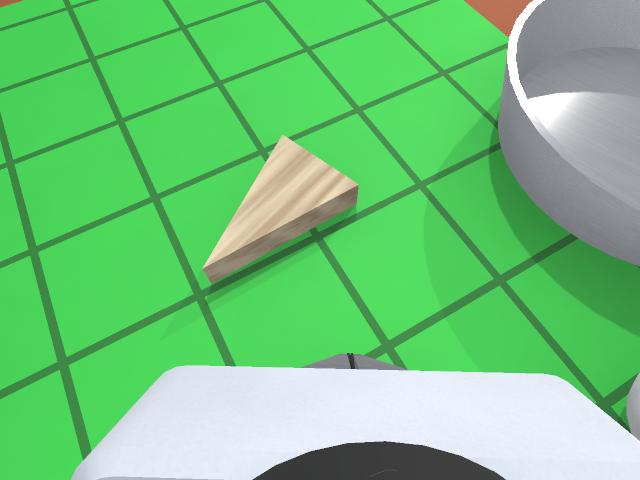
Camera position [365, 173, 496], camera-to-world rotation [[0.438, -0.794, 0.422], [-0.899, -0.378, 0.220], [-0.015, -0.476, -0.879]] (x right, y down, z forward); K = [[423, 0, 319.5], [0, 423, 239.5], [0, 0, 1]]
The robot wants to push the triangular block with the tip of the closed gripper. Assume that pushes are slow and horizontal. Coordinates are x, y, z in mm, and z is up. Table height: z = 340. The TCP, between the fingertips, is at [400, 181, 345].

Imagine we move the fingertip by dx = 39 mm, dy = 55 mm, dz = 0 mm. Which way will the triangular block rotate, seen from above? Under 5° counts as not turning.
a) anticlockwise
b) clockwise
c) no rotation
b
